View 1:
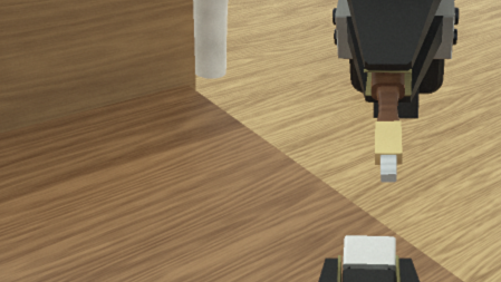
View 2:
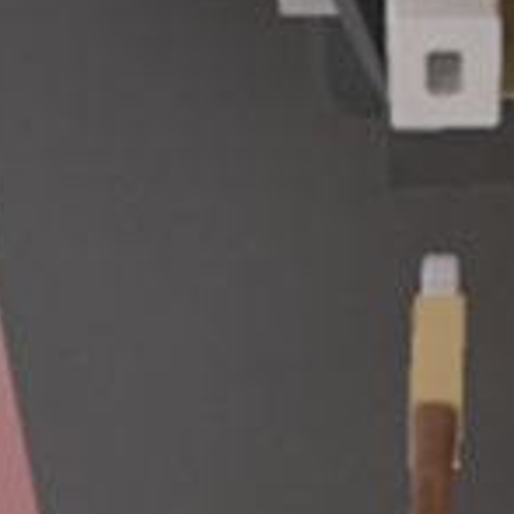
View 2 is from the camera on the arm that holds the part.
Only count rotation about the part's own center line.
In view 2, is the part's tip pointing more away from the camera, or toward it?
Away
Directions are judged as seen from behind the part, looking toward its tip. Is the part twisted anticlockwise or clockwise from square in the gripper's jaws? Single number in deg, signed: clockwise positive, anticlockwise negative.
0
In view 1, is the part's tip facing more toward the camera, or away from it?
Toward
